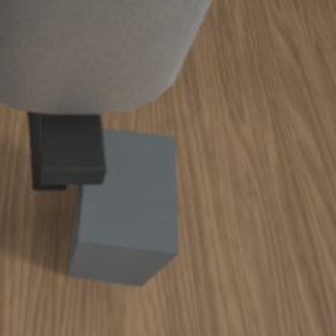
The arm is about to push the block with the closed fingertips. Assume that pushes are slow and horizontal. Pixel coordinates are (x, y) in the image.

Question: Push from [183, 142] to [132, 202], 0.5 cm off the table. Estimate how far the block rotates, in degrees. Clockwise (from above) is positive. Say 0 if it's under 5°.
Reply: 0
